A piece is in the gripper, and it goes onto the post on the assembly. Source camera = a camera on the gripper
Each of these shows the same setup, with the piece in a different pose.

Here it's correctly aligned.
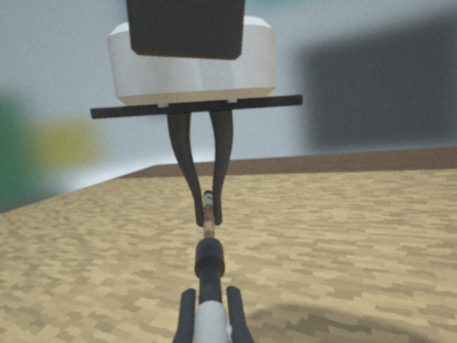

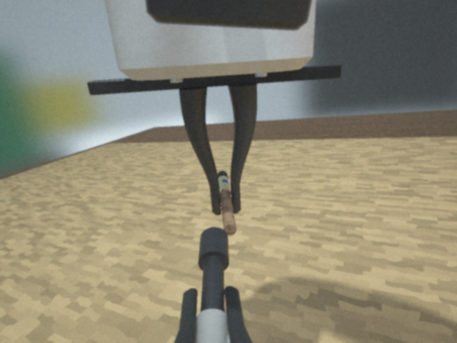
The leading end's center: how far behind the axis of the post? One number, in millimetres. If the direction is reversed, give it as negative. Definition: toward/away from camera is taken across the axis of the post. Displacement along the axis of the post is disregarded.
2.8
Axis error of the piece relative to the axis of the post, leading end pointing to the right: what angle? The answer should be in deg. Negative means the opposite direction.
3
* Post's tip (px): [230, 230]

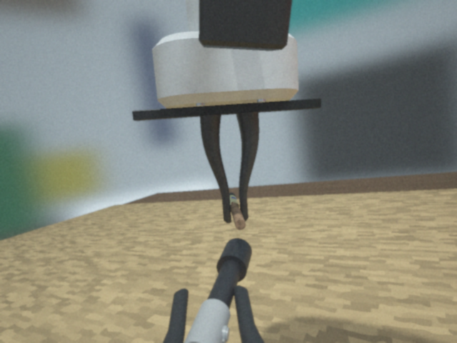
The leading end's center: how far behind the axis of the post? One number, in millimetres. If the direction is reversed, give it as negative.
2.6
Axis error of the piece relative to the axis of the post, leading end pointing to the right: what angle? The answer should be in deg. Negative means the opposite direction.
18
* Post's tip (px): [240, 224]

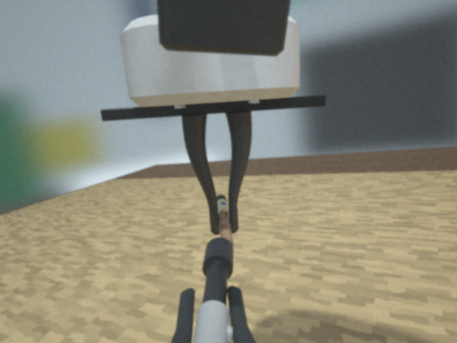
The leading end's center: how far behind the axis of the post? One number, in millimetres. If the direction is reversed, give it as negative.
-0.6
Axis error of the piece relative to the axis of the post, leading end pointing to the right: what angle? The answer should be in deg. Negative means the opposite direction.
6
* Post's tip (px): [227, 245]

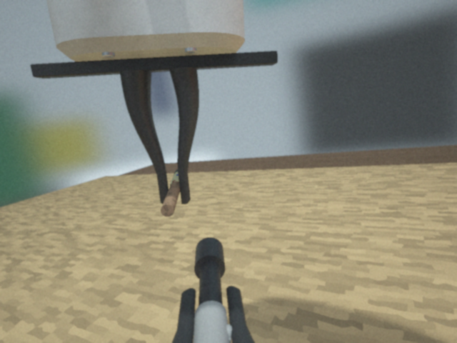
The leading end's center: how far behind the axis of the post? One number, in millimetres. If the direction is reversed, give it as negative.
17.5
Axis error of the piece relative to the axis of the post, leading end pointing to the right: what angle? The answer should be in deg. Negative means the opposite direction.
0
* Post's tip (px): [167, 210]
